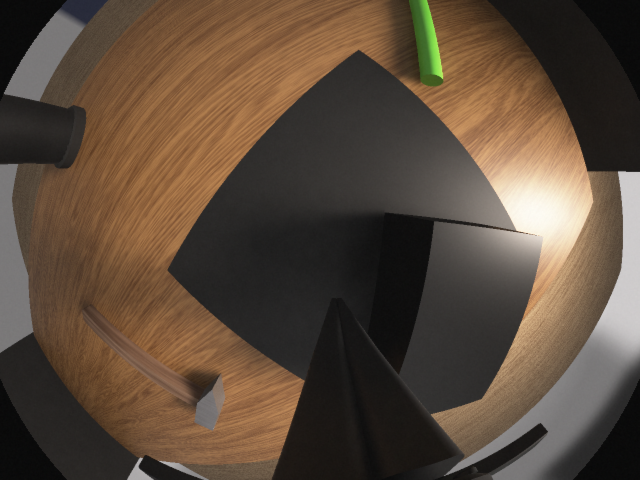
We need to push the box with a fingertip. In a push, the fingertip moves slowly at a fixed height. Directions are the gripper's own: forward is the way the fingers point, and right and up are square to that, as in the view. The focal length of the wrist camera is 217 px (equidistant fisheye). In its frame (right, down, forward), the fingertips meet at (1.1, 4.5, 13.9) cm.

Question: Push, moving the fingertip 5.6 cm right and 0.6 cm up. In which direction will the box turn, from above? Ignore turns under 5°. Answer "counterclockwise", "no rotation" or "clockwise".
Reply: clockwise

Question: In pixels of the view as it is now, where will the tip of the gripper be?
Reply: (415, 294)

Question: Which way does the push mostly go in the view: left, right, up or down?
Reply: right

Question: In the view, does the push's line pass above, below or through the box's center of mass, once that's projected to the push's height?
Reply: Above it
